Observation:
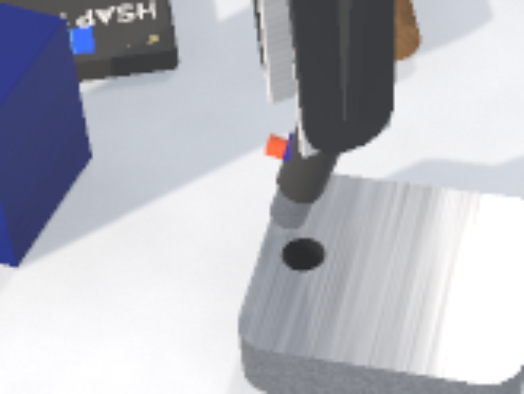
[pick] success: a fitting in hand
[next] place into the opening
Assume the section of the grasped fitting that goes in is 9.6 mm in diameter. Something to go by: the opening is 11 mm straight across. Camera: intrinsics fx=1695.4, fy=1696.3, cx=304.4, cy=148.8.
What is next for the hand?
Swing the fitting's top 14° left and 12° farther from the camera, pivoting on its leading end. Move the fitting 0.3 cm right and 0.9 cm closer to the camera. Then guide it straight in.

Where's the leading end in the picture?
(288, 213)

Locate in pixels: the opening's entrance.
(303, 254)

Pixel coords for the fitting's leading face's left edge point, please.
(270, 212)

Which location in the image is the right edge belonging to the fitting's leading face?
(306, 214)

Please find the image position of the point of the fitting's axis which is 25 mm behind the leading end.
(310, 159)

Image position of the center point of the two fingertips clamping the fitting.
(328, 114)

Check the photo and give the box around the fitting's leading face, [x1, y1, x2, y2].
[270, 197, 305, 229]

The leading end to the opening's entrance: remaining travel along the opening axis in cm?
0.6 cm

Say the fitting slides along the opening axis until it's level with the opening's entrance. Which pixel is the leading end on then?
(289, 229)

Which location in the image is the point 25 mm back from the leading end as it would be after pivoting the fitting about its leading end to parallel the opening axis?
(283, 142)

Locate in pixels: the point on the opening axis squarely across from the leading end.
(302, 238)
